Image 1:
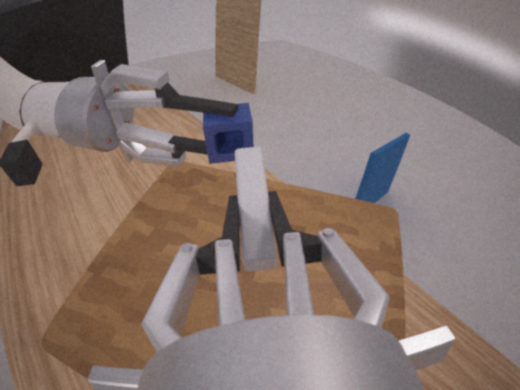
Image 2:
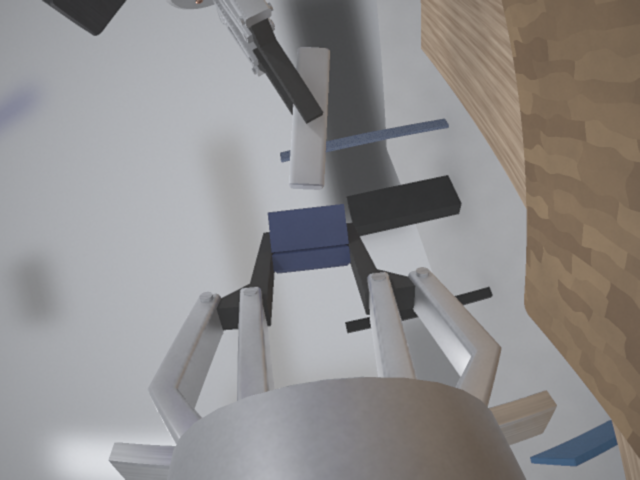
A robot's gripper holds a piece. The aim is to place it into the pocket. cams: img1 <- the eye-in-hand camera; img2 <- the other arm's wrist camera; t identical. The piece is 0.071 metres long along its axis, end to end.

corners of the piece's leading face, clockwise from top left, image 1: (235, 149), (260, 146), (261, 162), (237, 164)
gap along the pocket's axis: 12.8 mm
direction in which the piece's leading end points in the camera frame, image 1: [-0.11, -0.83, 0.55]
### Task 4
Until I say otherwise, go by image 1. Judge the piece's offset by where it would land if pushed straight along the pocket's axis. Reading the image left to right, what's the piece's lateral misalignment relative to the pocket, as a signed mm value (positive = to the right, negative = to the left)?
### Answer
+11.0 mm
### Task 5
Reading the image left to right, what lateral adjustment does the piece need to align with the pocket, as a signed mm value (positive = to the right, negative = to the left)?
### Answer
-11.0 mm
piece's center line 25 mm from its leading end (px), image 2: (308, 137)
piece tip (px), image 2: (306, 187)
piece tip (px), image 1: (248, 155)
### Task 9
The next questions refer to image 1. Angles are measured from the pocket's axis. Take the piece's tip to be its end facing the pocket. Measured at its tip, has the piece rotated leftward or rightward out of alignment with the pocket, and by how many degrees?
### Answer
Rightward, 2.4°
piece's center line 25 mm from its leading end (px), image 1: (252, 188)
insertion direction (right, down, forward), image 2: [0.11, 0.99, -0.02]
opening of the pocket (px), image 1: (229, 143)
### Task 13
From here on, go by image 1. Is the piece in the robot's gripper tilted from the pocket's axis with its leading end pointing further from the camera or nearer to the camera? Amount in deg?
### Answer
8.7° nearer
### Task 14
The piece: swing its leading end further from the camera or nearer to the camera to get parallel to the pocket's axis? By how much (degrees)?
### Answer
8.7° further
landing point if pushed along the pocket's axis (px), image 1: (246, 143)
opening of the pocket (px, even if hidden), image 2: (306, 211)
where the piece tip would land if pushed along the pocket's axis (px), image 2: (309, 213)
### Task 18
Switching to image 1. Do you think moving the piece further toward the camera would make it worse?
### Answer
No
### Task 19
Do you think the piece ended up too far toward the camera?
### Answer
No
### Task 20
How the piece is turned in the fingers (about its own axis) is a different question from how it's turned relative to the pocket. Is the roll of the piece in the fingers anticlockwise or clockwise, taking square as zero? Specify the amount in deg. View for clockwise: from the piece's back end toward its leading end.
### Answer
0.0°
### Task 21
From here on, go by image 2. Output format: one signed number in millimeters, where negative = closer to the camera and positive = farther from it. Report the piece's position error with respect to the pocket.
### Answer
11.1
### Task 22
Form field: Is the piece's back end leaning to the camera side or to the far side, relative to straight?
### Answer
The back end leans 2.1° to the camera side.
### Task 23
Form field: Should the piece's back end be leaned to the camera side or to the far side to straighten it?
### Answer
The back end should be leaned 2.1° to the far side.
